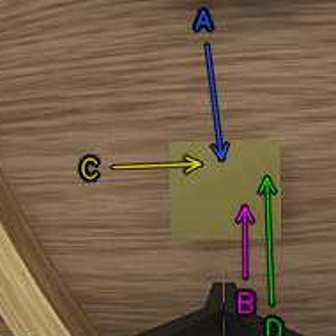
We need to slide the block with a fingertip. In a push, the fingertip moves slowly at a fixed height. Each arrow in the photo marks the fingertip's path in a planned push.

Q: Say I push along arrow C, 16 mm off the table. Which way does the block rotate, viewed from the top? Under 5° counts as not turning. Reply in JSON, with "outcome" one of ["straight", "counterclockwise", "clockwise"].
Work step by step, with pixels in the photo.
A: The push goes from (113, 167) to (199, 163).
In the photo, it goes mostly right.
The center of mass is at (225, 187).
The push's line passes above the center of mass.
Pushing right, above the center of mass, turns it clockwise.
Answer: {"outcome": "clockwise"}
